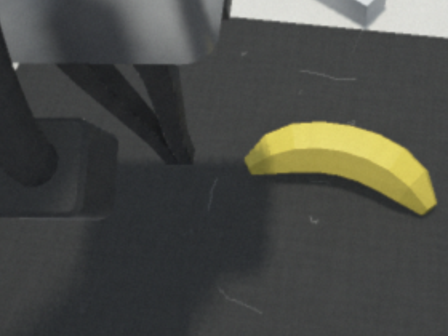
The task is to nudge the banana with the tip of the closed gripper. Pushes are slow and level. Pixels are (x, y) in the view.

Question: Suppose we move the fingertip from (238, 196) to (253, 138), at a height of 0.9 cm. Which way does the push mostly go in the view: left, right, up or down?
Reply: up

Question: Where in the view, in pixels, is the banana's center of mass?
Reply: (343, 157)

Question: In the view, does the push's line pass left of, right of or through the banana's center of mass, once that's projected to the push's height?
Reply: Left of it

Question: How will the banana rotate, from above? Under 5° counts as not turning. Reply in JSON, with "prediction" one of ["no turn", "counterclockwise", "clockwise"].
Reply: {"prediction": "clockwise"}
